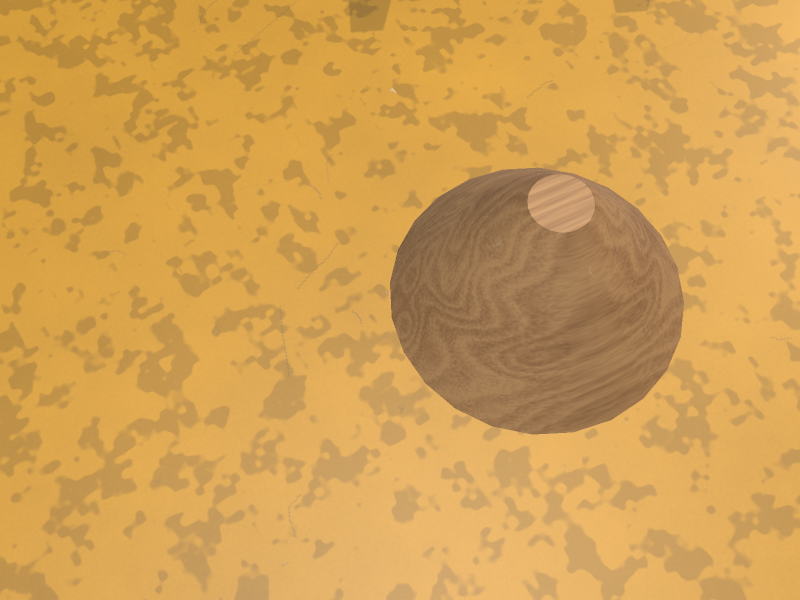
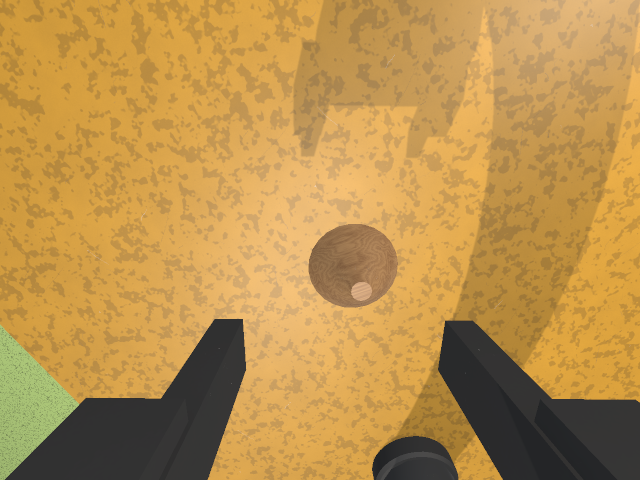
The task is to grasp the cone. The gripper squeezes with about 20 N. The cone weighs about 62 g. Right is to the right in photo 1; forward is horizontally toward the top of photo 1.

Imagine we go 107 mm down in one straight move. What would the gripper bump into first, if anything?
Nothing
